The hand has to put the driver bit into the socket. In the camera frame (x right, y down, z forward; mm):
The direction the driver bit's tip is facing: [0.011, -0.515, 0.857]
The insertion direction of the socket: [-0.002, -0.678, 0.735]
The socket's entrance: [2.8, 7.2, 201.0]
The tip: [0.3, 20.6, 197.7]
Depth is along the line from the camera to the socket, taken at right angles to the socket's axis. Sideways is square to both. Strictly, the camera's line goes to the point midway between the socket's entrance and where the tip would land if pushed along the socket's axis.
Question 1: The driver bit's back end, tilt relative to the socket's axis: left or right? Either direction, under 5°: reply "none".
none
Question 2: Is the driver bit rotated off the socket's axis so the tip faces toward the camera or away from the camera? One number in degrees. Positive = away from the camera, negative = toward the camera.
12
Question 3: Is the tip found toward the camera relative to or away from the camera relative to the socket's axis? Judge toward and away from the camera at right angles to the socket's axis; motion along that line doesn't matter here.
away
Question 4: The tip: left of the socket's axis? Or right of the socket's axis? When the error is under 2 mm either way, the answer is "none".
left
